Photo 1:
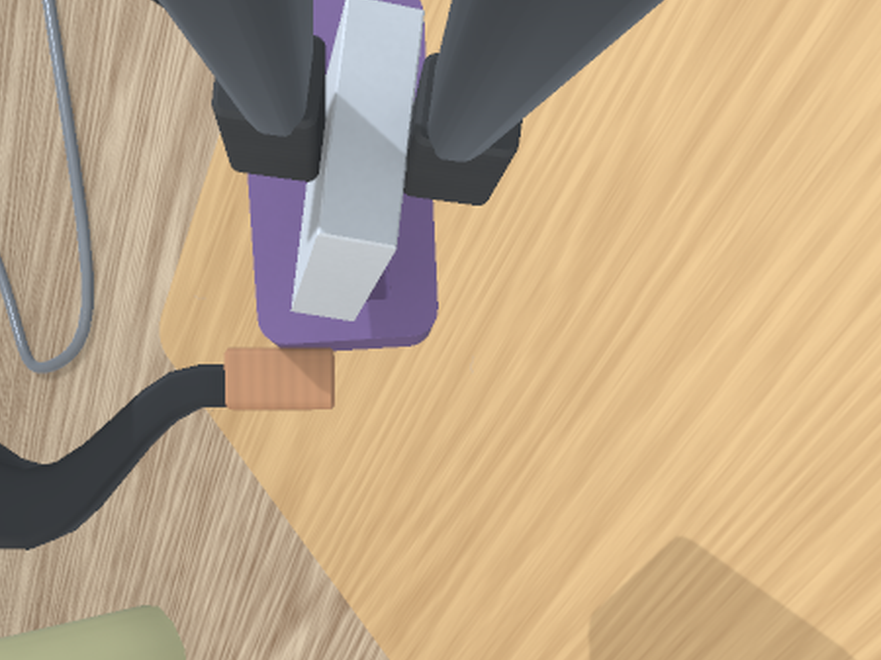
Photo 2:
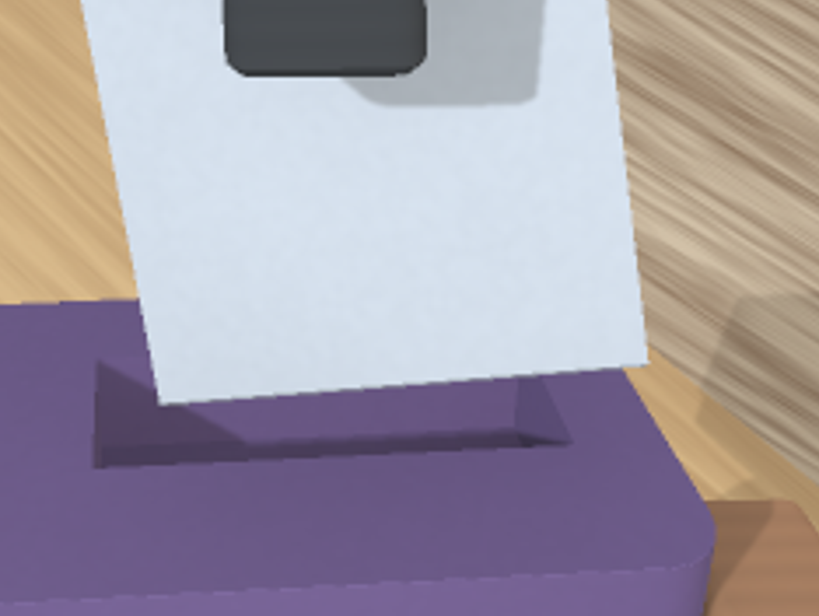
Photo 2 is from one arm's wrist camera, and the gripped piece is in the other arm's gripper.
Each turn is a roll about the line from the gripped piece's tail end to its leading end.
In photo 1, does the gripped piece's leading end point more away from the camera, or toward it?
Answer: Away
